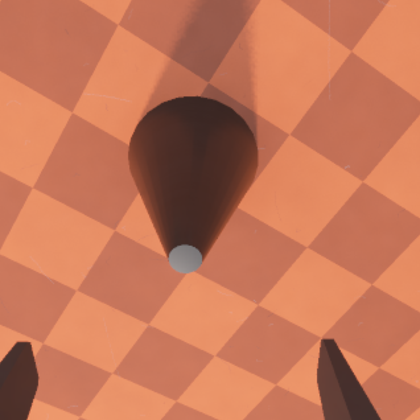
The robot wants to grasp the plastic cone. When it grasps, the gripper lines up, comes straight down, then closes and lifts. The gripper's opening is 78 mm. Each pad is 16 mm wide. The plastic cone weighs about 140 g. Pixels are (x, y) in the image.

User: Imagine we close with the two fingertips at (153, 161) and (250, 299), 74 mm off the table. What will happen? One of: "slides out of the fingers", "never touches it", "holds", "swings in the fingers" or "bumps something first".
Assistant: holds
